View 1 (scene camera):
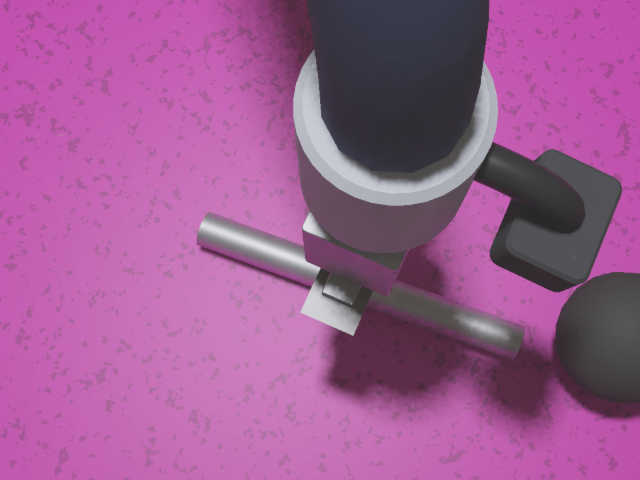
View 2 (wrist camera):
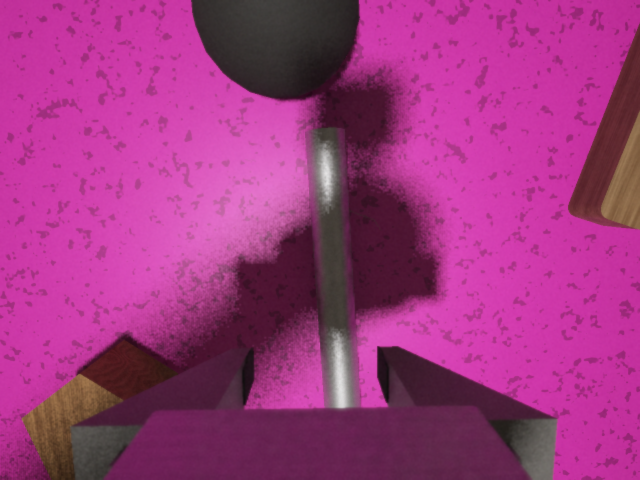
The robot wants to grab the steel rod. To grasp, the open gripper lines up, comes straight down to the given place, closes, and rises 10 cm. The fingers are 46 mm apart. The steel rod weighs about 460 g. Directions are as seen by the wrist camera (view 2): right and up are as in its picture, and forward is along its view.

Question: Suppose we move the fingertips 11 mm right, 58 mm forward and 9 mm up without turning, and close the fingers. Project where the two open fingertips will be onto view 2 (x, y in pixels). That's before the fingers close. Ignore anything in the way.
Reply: [294, 309] and [380, 308]

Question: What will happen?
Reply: It's held firmly, and lifts cleanly.

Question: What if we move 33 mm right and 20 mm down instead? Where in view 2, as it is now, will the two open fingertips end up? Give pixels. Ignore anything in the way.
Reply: [342, 417] and [464, 415]
